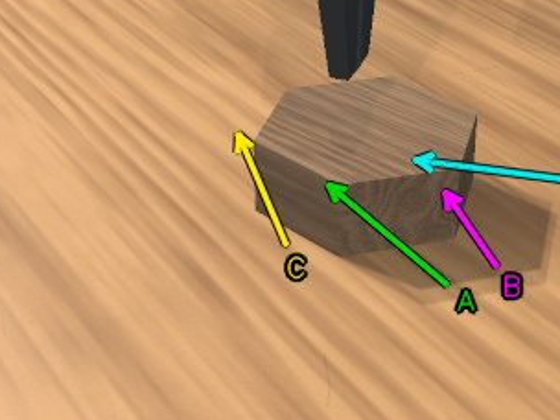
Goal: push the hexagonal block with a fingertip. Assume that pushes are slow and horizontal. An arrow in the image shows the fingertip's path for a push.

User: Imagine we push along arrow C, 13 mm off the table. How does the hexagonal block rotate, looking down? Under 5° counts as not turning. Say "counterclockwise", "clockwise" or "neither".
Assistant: clockwise
